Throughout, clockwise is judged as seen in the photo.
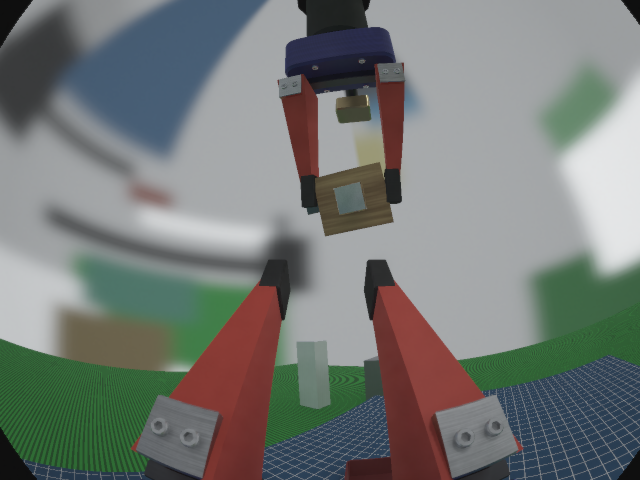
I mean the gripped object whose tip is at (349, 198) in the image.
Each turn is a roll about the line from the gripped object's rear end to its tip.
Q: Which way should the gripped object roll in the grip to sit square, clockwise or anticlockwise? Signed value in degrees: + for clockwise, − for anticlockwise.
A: 9
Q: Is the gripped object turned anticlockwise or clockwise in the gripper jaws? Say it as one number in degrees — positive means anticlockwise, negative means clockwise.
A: 9
